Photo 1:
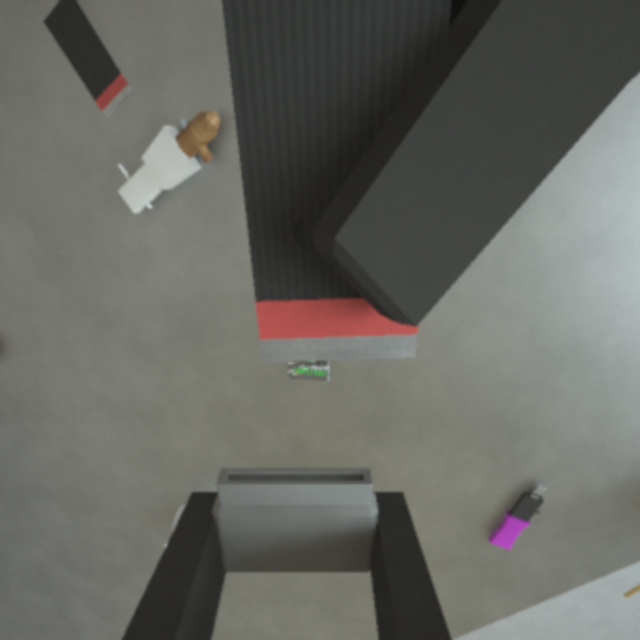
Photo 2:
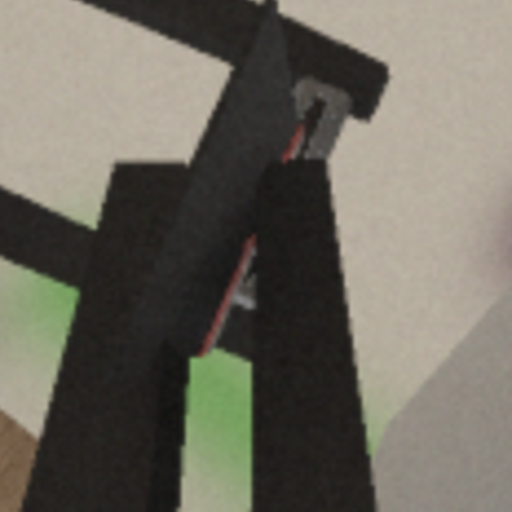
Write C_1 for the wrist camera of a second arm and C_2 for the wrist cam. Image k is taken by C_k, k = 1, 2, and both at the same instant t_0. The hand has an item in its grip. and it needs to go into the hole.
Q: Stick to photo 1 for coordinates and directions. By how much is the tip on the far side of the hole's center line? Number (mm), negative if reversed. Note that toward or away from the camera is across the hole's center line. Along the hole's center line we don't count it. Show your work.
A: Tip at (338, 358), hole at (294, 475)
Gap along the axis ≈ 23.7 mm
Pushed straight in, it lands at (335, 474)
Its miss has a component of 1.2 px further from the camera
Scale that way ≈ 3.03 px/mm
Offset = 1.2 / 3.03 = 0.4 mm
Answer: 0.4

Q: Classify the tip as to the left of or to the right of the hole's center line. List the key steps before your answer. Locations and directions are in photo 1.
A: Tip at (338, 358), hole at (294, 475)
Gap along the axis ≈ 23.7 mm
Pushed straight in, it lands at (335, 474)
Its miss has a component of 40.9 px to the right
Scale that way ≈ 5.14 px/mm
Offset = 40.9 / 5.14 = 8.0 mm
Answer: right

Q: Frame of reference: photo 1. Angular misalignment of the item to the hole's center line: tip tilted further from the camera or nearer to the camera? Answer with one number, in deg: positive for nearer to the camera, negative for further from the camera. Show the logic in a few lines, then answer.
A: If it were straight, the item would be seen about 69° from end-on
It's seen about 65° from end-on
Its back end leans 69 - 65 = 4° nearer to the camera, so its tip points further from the camera
Answer: -4

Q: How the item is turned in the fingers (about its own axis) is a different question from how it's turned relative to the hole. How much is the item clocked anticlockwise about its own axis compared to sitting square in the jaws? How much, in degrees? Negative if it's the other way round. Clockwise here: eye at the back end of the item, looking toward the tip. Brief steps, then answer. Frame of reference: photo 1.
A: Across its tip, its midline runs from (262, 361) to (414, 356)
Square in the fingers, that would run from (266, 374) to (402, 344)
So it's rolled about 24° clockwise
Answer: -24

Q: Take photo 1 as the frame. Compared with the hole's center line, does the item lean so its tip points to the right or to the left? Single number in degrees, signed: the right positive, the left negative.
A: 2

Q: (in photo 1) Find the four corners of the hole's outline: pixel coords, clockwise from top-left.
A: (227, 472), (362, 472), (363, 479), (225, 479)

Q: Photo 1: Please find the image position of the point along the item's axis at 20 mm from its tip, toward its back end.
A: (337, 226)

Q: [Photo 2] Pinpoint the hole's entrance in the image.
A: (280, 188)

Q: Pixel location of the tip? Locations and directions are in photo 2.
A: (253, 242)

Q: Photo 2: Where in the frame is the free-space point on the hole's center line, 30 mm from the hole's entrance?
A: (278, 168)

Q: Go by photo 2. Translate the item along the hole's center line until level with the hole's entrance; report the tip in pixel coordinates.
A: (259, 245)
